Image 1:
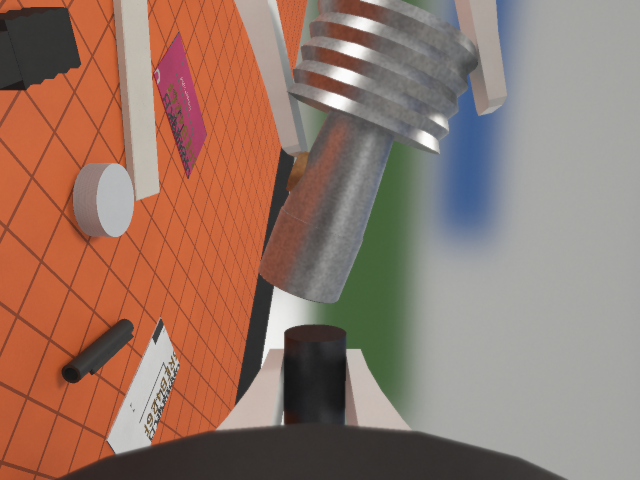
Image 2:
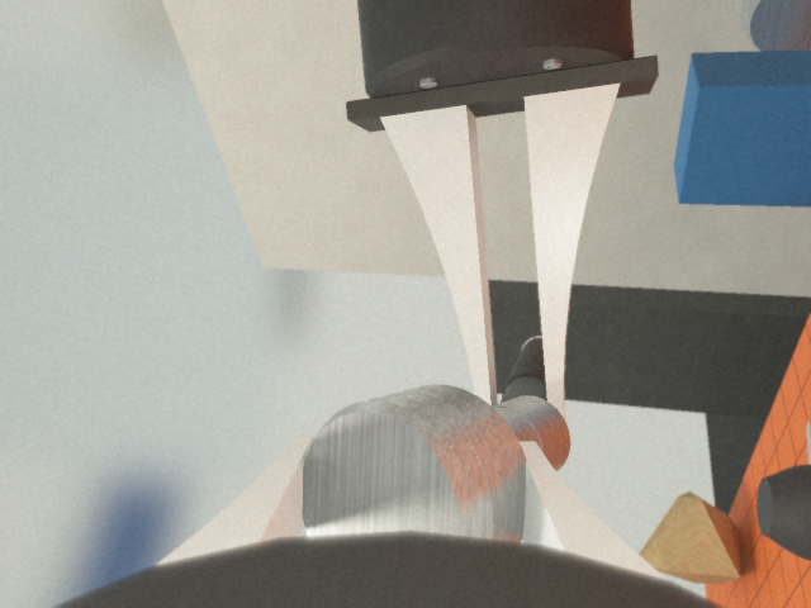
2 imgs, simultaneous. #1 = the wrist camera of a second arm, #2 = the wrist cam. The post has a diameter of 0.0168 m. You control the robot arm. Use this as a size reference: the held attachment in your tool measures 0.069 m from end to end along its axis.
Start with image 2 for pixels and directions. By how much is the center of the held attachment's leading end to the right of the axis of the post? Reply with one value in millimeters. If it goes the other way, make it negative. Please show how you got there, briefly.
Leading end at (531, 436), post at (519, 431)
Gap along the axis ≈ 13.7 mm
Pushed straight on, it lands at (534, 422)
Its miss has a component of 12.8 px to the right
Scale that way ≈ 3.51 px/mm
Offset = 12.8 / 3.51 = 3.6 mm
Answer: 3.6
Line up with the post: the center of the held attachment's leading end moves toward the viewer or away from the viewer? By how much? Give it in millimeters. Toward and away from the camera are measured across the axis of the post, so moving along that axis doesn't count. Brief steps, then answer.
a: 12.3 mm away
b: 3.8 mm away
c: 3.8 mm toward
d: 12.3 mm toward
Image 2: leading end at (531, 436), post at (519, 431)
Image 1: leading end at (298, 284), post at (315, 332)
Let g be the gap along the axis, d the offset away from image 2's camera, and s the offset to the right in image 2
s ≈ 3.6 mm
In image 2 it looks 0.4 mm out along the axis: 0.3 g + 0.95 d - 0.03 s = 0.4
In image 1 it looks 12.4 mm out along the axis: 0.96 g + 0.27 d + 0.09 s = 12.4
Solving: g = 13.6 mm, d = -3.8 mm
Answer: b
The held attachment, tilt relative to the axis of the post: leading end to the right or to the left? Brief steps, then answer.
Leading end at (531, 436)
50 mm back along its center line: (429, 486)
If it were straight, that would be at (514, 511)
The difference has a component of 89.8 px to the left
At about 4.99 px/mm, that's 89.8 / 4.99 = 18.0 mm
Its rear end leans asin(18.0 / 50) = 21° that way, so its leading end points to the right
Answer: right
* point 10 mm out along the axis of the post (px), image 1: (315, 296)
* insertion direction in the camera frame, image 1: [-0.01, 0.99, 0.11]
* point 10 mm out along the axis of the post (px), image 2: (516, 441)
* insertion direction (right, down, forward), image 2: [0.24, -0.10, 0.97]
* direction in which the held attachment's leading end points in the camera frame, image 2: [0.57, -0.04, 0.82]
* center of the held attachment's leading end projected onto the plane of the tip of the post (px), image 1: (297, 335)
